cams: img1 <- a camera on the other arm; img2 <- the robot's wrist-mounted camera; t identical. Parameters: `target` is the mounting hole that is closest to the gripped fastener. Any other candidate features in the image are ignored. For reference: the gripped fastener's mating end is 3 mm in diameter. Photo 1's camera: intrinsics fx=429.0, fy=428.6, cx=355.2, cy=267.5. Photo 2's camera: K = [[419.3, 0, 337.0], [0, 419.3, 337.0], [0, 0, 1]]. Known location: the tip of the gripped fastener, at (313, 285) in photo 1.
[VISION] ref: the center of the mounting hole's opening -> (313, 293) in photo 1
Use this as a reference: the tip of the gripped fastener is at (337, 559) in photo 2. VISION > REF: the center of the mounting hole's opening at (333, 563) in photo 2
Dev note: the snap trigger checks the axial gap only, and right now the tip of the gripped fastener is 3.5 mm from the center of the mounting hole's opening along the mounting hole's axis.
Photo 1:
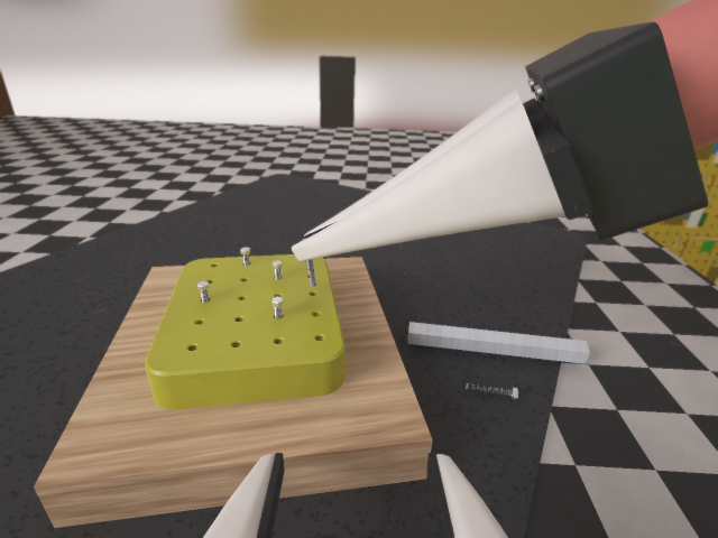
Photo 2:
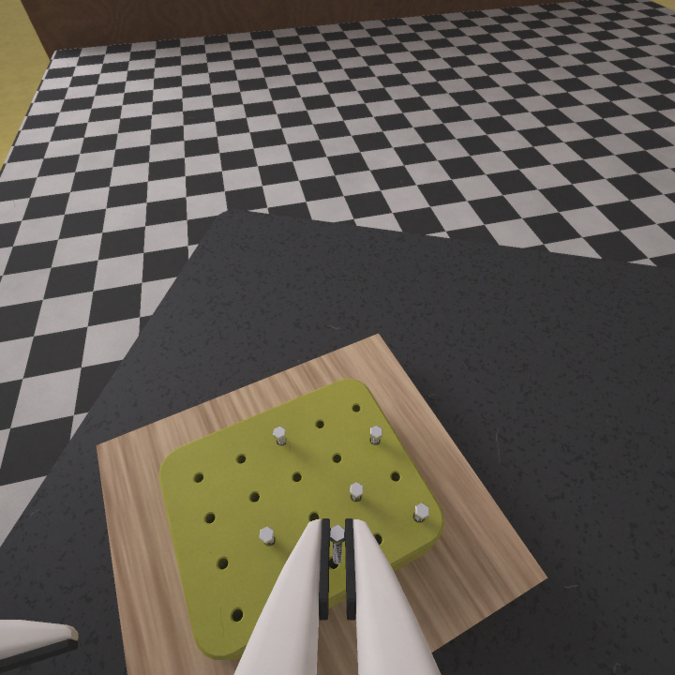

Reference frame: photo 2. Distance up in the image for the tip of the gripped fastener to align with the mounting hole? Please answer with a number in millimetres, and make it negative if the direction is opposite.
-0.4
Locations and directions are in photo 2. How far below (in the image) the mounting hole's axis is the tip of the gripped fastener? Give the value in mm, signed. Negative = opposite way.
-0.4
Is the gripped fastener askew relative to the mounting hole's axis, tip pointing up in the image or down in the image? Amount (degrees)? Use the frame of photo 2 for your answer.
Down, 8°
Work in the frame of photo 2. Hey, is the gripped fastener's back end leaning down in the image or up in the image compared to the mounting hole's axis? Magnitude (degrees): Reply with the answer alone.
Up, 8°
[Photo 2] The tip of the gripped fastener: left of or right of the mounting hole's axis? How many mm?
Right, 1.3 mm
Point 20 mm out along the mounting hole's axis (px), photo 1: (312, 255)
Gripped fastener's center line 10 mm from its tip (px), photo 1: (310, 266)
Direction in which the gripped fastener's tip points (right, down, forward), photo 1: [0.10, 0.90, 0.43]
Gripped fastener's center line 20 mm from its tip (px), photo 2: (337, 537)
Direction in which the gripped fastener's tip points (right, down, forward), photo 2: [0.00, 0.71, 0.70]
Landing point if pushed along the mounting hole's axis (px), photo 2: (337, 561)
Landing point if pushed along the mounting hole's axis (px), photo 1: (313, 291)
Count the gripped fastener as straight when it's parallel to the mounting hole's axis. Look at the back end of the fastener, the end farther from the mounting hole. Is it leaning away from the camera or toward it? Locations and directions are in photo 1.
Away
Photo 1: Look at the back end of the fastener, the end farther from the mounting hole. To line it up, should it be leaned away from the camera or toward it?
Toward it
